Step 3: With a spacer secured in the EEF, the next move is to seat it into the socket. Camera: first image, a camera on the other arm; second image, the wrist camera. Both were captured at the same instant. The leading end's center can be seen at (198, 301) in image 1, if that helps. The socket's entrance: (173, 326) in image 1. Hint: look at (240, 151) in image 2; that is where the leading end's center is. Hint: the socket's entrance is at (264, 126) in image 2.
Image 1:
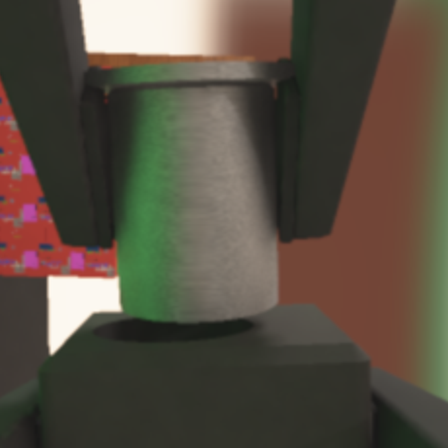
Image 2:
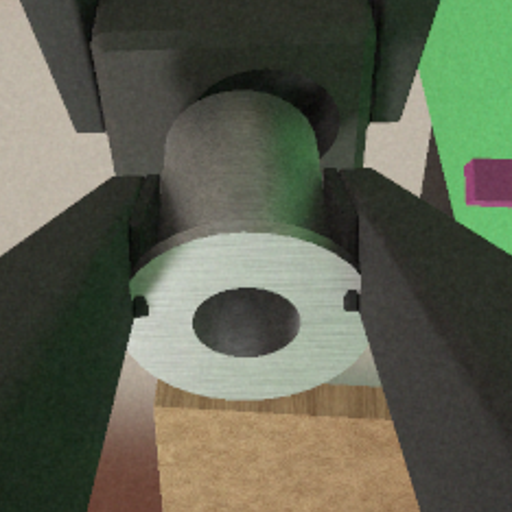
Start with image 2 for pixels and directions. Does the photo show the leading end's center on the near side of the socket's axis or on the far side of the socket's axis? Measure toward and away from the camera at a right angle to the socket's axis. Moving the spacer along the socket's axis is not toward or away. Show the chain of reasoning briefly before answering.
Image 2: leading end at (240, 151), socket at (264, 126)
Image 1: leading end at (198, 301), socket at (173, 326)
Let g be the gap along the axis, d the offset away from image 2's camera, and s the offset to the right in image 2
s ≈ -3.9 mm
In image 2 it looks 3.6 mm out along the axis: 0.7 g + 0.72 d + 0.02 s = 3.6
In image 1 it looks 3.6 mm out along the axis: 0.99 g + 0.17 d = 3.6
Solving: g = 3.3 mm, d = 1.9 mm
Final answer: Far side
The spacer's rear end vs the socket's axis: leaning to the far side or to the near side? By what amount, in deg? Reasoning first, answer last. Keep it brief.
If it were straight, the spacer would be seen about 46° from end-on
It's seen about 40° from end-on
Its rear end leans 46 - 40 = 6° to the near side, so its leading end points to the far side
Final answer: Near side, 6°
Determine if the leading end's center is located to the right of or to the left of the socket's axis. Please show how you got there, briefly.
Leading end at (240, 151), socket at (264, 126)
Gap along the axis ≈ 3.4 mm
Pushed straight in, it lands at (240, 135)
Its miss has a component of 24.2 px left
Scale that way ≈ 6.27 px/mm
Offset = 24.2 / 6.27 = 3.9 mm
Final answer: Left
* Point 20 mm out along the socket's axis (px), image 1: (167, 190)
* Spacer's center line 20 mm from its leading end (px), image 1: (193, 166)
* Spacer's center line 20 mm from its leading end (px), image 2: (243, 245)
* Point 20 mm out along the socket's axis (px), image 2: (270, 225)
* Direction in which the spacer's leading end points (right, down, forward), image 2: [0.01, -0.57, 0.82]
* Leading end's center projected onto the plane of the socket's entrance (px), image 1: (199, 323)
